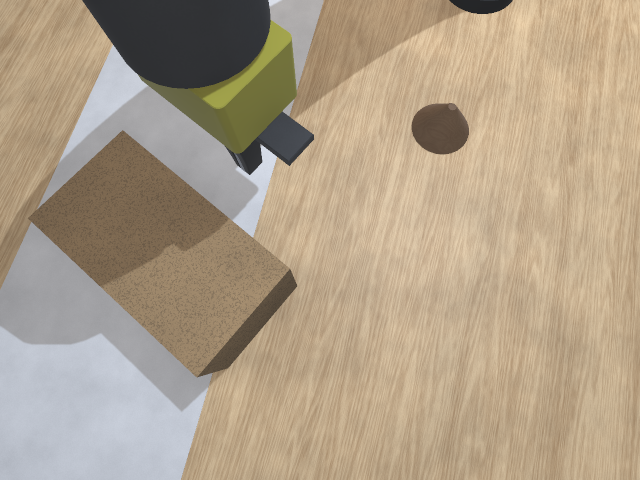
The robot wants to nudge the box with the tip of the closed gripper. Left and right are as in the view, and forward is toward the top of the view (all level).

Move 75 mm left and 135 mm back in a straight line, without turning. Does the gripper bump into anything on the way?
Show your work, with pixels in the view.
Path of the gripper's tip: (249, 163) to (142, 327)
Height above the table: 64 mm to 64 mm
After 40 mm, a finger hits the box at (215, 206).
Answer: Yes.
